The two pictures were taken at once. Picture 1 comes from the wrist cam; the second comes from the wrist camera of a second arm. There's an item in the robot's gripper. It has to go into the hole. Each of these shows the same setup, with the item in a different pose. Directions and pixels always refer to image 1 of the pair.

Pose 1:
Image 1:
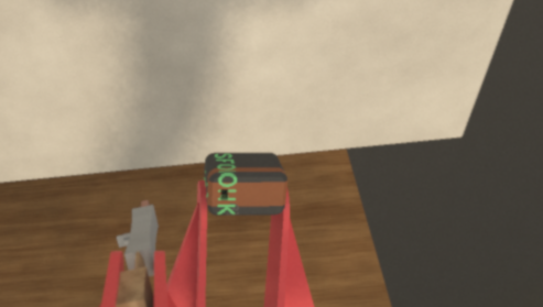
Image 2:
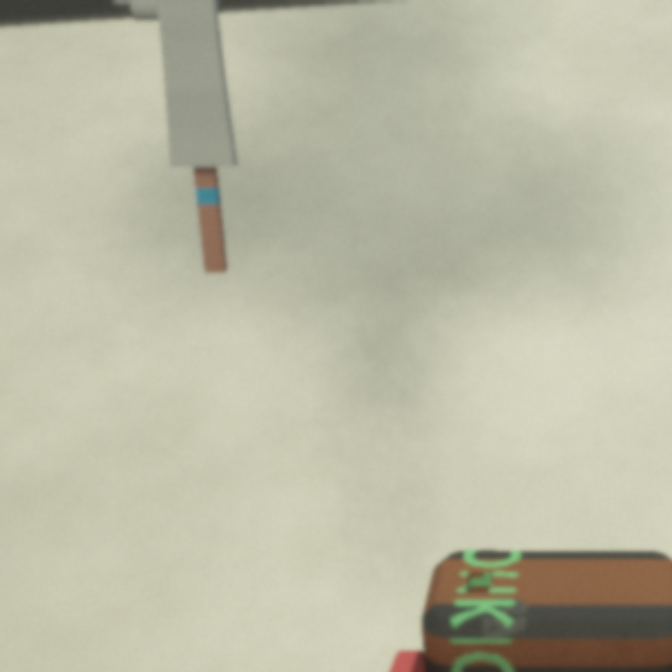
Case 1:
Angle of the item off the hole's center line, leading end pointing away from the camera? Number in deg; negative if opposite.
11

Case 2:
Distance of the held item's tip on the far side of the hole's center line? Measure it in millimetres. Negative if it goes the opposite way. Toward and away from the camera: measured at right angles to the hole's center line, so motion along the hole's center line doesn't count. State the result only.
-14

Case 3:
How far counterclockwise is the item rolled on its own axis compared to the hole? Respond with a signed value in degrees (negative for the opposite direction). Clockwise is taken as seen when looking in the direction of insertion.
12

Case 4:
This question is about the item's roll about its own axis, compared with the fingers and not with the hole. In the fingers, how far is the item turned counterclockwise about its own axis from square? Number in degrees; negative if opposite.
12

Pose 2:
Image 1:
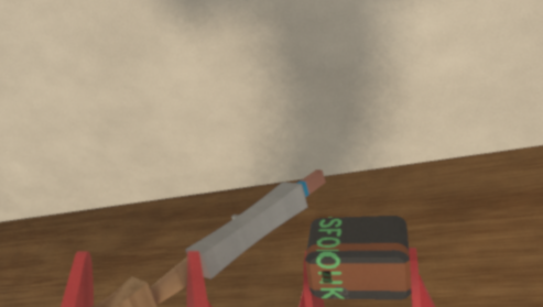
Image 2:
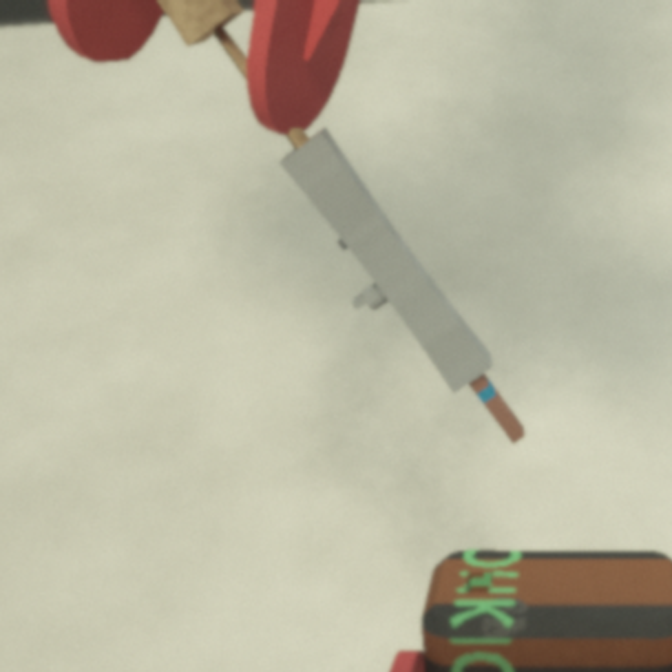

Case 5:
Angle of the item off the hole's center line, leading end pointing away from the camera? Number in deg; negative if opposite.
-8

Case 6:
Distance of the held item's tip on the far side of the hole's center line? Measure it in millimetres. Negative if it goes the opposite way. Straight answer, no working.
-32

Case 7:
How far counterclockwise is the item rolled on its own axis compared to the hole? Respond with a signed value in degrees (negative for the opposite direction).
8

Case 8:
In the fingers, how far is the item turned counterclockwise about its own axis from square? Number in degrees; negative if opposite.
29

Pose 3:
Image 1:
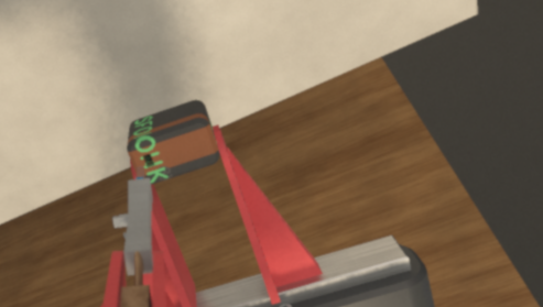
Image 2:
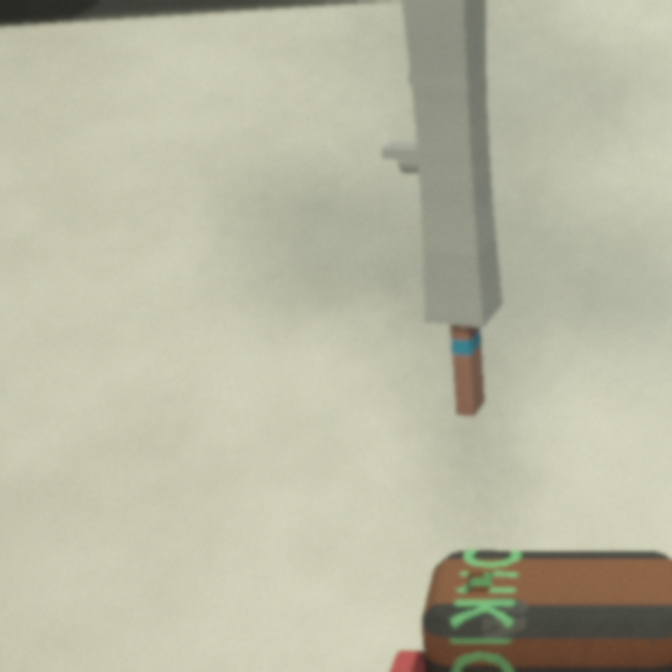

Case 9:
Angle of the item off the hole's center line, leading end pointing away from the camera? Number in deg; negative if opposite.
-3

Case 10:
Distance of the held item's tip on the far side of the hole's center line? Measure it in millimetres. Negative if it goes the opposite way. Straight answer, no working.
-4

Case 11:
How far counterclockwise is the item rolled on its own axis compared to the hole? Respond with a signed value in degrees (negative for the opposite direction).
-13

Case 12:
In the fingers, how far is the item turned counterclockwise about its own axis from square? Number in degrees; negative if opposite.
6

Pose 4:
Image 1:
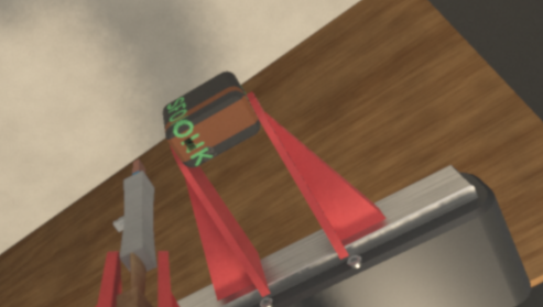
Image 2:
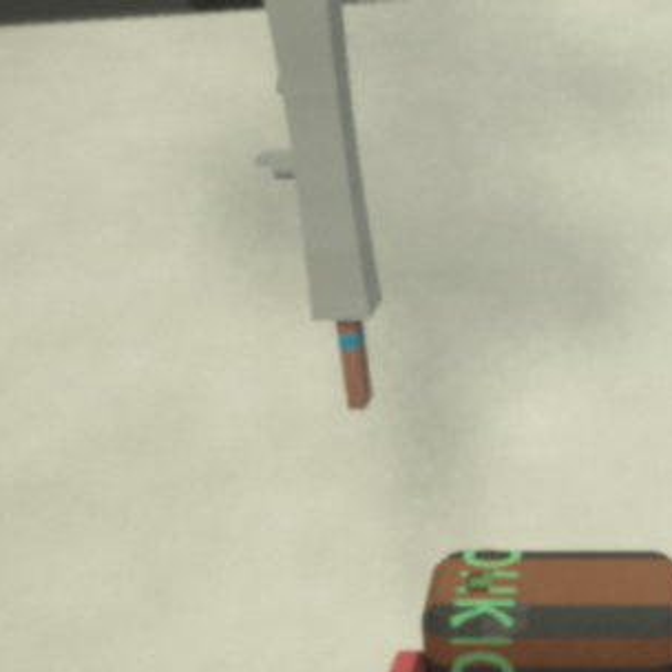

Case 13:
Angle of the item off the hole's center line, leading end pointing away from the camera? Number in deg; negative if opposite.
-1

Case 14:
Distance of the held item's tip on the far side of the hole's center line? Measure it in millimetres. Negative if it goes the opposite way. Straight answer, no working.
-3

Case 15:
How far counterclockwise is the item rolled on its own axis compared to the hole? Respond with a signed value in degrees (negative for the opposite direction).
-2

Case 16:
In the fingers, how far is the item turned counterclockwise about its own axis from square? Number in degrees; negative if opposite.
29
